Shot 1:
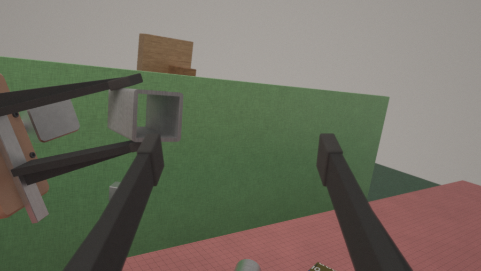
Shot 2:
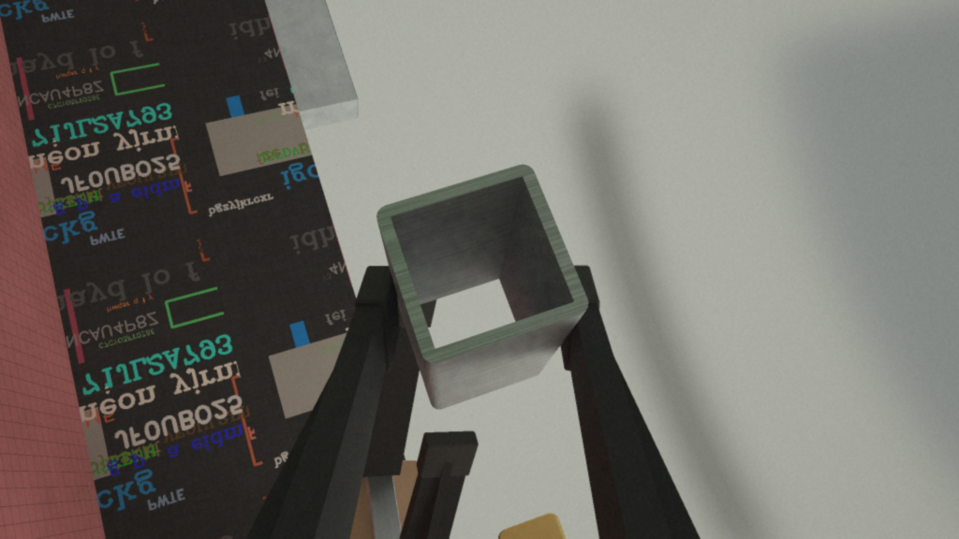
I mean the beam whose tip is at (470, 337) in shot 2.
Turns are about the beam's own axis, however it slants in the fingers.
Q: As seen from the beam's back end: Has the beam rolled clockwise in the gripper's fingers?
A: No
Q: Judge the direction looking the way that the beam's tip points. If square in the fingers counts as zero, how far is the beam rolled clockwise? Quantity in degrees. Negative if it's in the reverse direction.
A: -19.7
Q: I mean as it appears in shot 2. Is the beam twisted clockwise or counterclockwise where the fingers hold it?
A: Counterclockwise
